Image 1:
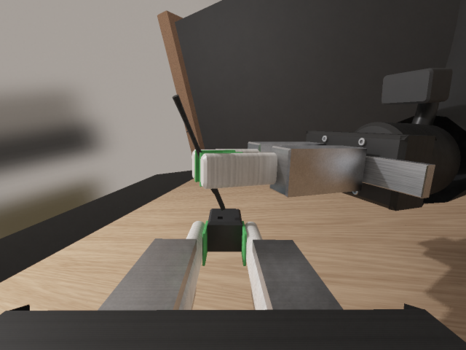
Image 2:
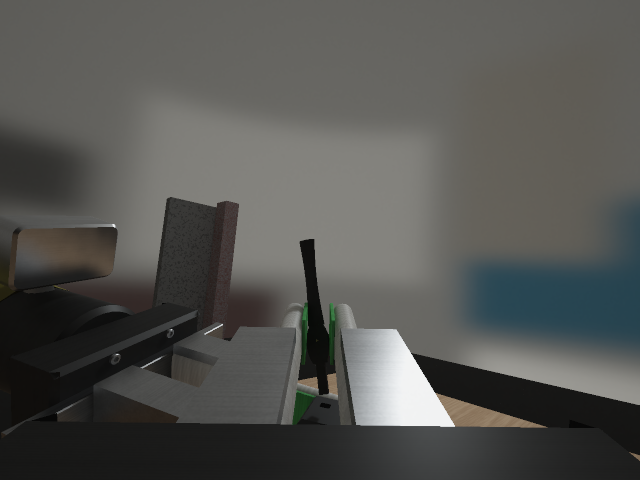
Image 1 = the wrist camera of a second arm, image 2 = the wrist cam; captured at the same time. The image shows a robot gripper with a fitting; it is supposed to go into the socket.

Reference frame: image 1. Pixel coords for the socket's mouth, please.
(220,217)

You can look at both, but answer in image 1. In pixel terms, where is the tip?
(223,208)

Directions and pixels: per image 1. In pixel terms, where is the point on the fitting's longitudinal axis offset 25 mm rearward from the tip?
(208,174)

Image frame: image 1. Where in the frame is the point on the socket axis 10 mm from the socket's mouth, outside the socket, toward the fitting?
(220,202)

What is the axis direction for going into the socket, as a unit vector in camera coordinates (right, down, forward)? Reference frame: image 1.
[-0.03, 0.98, 0.21]

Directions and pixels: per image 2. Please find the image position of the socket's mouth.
(325,405)

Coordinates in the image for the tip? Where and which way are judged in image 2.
(324,394)

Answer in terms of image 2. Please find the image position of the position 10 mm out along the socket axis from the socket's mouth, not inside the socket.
(325,384)

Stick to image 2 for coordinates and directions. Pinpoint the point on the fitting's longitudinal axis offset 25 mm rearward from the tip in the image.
(317,334)

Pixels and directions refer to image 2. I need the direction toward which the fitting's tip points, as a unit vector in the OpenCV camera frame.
[0.12, 0.94, -0.31]

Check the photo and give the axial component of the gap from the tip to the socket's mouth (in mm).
6.2

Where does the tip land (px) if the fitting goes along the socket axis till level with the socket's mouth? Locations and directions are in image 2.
(323,407)

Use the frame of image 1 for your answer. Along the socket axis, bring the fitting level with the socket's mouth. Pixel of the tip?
(222,217)

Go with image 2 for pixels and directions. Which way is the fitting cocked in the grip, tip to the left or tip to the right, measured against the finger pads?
Right

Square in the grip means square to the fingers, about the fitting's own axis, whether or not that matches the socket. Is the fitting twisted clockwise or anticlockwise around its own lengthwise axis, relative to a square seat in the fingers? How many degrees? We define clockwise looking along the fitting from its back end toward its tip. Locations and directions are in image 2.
Hard to tell from this view: somewhere between 46.0° clockwise and 8.0° clockwise. A closer look or another angle would help.

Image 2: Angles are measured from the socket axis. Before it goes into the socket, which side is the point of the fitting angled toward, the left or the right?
It's angled toward the right.

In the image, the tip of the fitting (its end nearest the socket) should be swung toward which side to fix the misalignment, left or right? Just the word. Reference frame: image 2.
left

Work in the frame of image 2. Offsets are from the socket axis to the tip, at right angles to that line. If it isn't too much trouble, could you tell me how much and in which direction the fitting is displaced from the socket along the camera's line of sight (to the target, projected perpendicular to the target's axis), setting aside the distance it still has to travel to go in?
1.6 mm toward the camera

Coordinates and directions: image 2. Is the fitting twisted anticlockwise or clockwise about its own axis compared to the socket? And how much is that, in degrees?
Can't tell exactly from this view: somewhere between 17.0° clockwise and 21.0° anticlockwise. A closer look or another angle would help.

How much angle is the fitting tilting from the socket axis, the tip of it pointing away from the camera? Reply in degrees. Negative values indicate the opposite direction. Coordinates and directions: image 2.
-24.4

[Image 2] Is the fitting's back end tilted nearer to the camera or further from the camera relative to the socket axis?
Further

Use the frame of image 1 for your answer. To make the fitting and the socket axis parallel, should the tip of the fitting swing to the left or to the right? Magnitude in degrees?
20.3° left

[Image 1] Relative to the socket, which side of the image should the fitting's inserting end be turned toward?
Left
